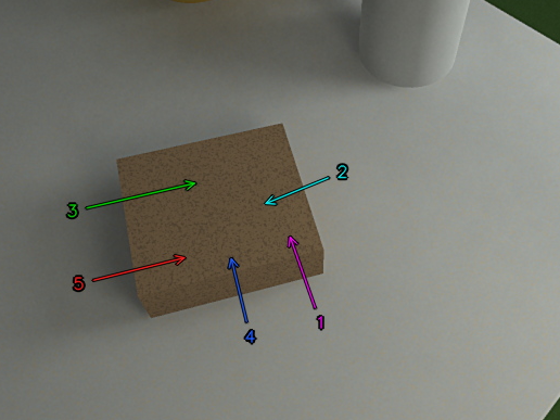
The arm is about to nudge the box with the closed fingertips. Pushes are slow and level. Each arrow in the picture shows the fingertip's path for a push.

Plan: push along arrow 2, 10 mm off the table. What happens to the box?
It slides along with almost no turn.
